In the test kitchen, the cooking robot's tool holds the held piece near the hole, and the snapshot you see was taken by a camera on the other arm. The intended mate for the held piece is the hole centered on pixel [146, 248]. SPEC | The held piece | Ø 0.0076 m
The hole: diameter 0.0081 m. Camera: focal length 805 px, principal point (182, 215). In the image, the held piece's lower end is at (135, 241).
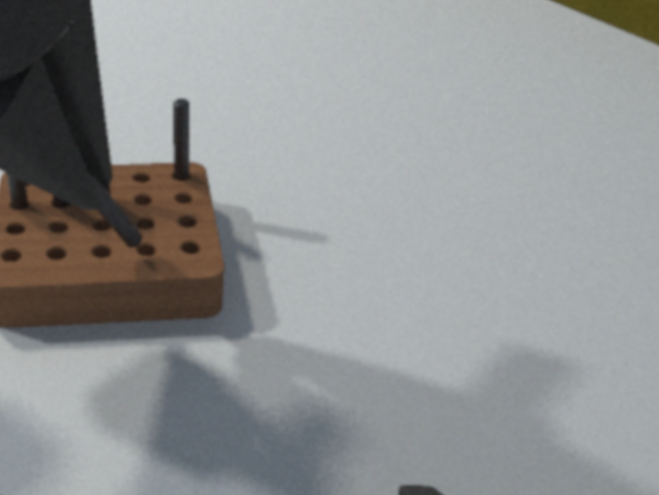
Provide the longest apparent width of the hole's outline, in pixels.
20 px
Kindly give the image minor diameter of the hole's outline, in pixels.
12 px
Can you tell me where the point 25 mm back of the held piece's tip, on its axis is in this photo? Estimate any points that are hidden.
(104, 203)
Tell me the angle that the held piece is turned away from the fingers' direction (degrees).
8 degrees
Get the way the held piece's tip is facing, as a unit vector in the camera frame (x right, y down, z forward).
[0.43, 0.60, 0.67]
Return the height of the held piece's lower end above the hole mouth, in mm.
7.6 mm
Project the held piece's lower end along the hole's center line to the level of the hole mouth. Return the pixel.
(136, 256)
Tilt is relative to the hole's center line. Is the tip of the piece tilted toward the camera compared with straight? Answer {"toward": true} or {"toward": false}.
{"toward": false}
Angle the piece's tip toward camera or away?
toward
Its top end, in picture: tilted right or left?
left
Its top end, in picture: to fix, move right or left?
right
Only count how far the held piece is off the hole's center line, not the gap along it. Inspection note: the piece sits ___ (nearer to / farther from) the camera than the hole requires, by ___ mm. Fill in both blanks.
Nearer to, 4.7 mm
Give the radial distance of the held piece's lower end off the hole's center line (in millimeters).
6.6 mm
